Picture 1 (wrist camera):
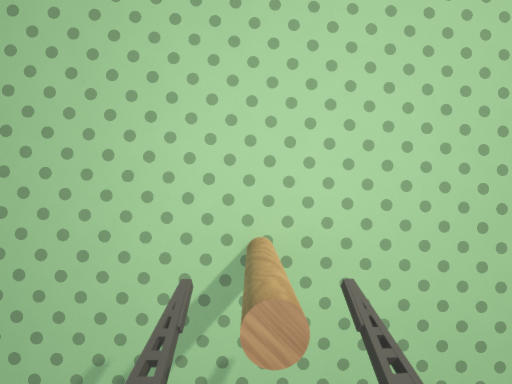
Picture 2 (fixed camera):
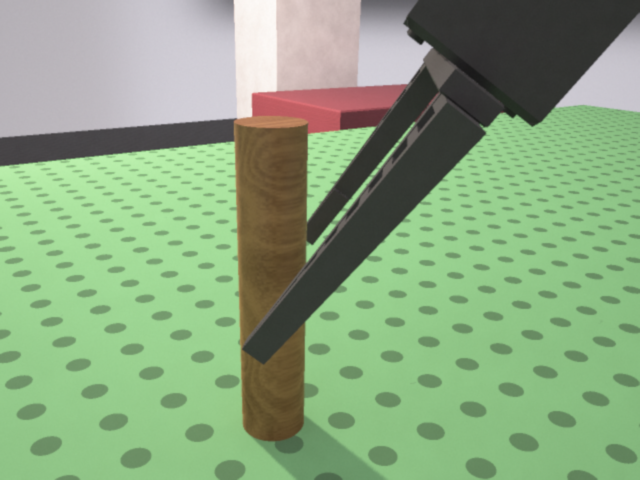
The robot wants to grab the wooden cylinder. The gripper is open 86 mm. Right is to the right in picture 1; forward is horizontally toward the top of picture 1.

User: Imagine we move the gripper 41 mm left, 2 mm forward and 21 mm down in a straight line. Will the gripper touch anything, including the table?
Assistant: Yes.
